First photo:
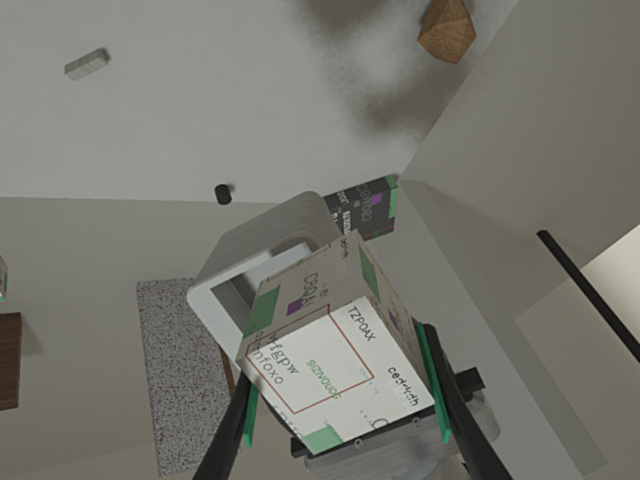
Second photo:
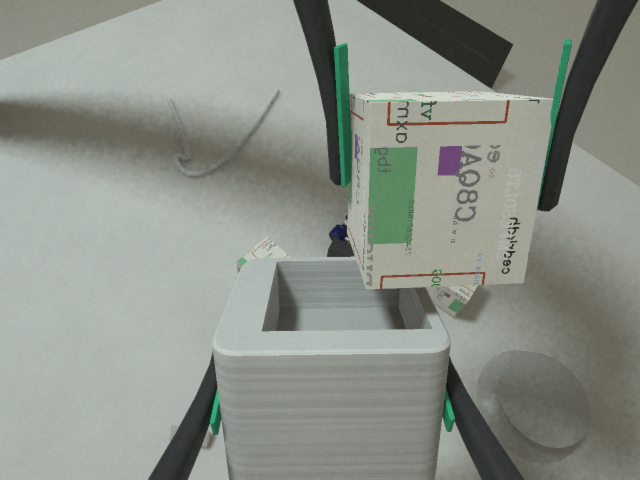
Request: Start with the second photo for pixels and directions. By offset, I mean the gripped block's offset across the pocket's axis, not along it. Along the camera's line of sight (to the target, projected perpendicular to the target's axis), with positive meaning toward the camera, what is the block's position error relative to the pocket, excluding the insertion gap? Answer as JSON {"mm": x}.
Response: {"mm": -4}
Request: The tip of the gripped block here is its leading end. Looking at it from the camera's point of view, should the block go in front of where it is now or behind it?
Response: front
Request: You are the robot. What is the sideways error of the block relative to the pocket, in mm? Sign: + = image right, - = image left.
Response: +22 mm
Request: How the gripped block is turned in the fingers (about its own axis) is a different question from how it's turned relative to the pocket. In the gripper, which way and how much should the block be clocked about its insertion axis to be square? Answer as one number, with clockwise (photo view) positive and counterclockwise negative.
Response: 29°
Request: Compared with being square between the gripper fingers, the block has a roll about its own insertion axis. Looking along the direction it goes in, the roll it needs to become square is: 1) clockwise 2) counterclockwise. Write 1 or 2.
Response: 1
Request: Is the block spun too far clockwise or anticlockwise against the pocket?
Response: anticlockwise
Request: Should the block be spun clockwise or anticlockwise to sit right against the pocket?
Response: clockwise
